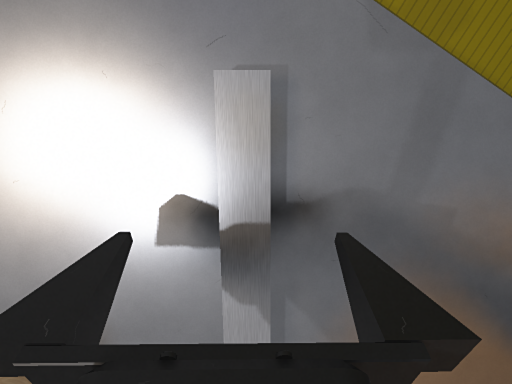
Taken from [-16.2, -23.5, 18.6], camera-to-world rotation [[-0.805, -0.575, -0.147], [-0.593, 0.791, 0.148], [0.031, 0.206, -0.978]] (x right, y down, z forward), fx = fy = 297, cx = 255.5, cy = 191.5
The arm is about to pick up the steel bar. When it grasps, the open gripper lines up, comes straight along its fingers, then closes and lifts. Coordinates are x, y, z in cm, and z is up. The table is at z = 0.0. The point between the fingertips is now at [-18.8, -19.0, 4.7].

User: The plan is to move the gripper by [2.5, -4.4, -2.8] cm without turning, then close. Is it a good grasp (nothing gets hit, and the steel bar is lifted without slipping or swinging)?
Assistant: No.

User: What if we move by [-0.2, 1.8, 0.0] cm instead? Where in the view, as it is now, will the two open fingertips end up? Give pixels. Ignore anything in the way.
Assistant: [116, 267] and [316, 267]

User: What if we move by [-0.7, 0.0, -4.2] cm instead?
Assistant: [166, 218] and [324, 219]

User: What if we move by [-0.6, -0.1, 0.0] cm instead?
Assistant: [142, 241] and [344, 242]

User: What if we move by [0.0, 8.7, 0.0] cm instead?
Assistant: [44, 362] and [233, 360]

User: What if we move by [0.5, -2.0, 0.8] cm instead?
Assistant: [138, 202] and [359, 203]

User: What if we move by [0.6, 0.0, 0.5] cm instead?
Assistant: [116, 232] and [328, 233]
